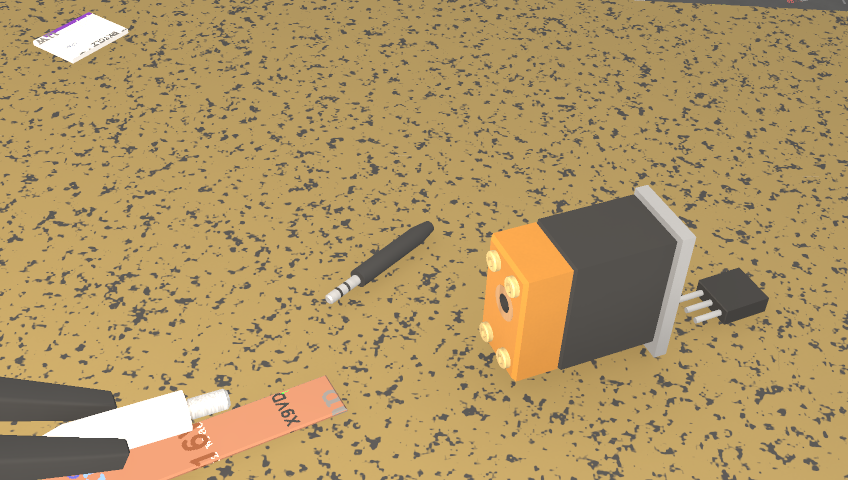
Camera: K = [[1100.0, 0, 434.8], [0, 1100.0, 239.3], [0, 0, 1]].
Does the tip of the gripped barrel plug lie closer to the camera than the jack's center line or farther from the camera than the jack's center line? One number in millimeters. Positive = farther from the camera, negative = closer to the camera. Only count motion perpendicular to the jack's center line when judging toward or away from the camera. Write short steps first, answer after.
Tip at (228, 397), jack at (504, 303)
Gap along the axis ≈ 83.6 mm
Pushed straight in, it lands at (514, 315)
Its miss has a component of 5.9 px closer to the camera
Scale that way ≈ 1.31 px/mm
Offset = 5.9 / 1.31 = 4.5 mm
=> -4.5
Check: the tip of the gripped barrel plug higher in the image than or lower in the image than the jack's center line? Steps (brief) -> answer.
Tip at (228, 397), jack at (504, 303)
Gap along the axis ≈ 83.6 mm
Pushed straight in, it lands at (514, 315)
Its miss has a component of 14.5 px down in the image
Scale that way ≈ 3.48 px/mm
Offset = 14.5 / 3.48 = 4.2 mm
=> Lower
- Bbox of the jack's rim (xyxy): [499, 293, 508, 312]
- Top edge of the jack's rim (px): (501, 293)
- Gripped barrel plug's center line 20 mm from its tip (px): (152, 420)
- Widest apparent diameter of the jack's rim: 20 px
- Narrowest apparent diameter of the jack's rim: 8 px
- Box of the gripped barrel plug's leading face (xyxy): [226, 390, 230, 405]
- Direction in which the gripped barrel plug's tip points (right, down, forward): [0.91, -0.24, 0.33]
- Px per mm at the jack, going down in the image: 3.5
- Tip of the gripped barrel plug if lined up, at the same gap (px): (222, 383)
